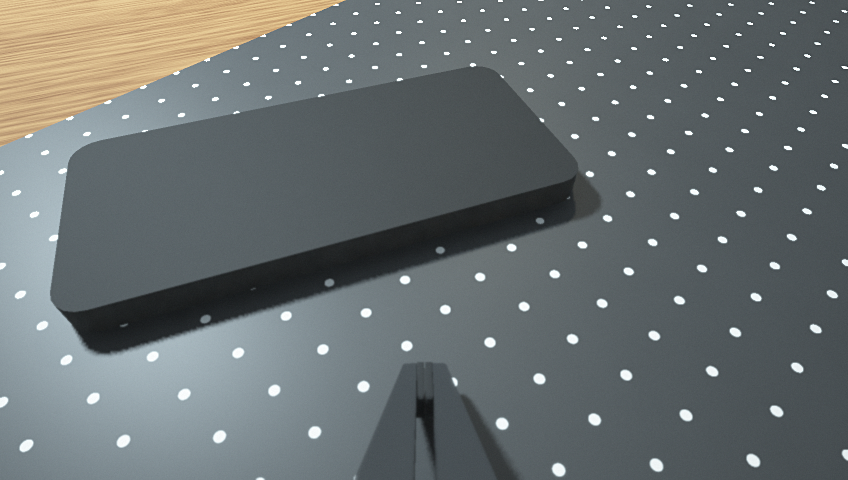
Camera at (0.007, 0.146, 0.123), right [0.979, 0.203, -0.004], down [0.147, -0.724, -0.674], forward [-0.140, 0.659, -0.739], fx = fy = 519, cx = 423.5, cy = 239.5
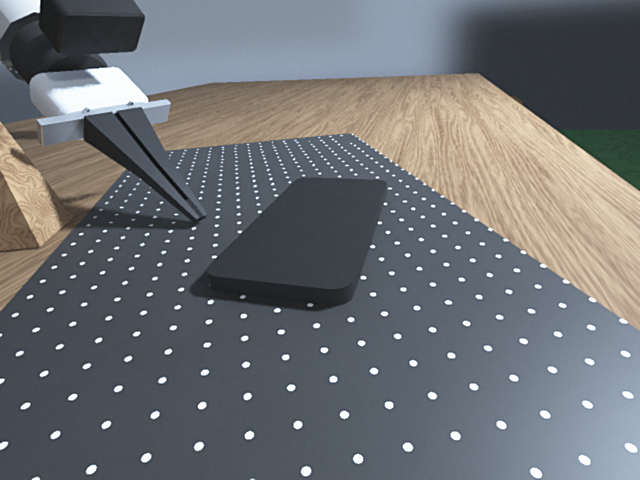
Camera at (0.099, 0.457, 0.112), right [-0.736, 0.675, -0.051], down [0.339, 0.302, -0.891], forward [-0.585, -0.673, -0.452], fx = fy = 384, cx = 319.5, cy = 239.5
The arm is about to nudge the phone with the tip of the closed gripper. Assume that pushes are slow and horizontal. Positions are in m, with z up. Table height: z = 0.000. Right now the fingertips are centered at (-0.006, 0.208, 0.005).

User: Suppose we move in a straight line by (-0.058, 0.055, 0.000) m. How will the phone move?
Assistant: It slides, and turns clockwise by about 20° (seen from above).

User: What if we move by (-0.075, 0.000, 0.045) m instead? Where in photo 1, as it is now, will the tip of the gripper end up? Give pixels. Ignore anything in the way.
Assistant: (70, 197)

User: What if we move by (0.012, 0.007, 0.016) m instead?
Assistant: (478, 319)
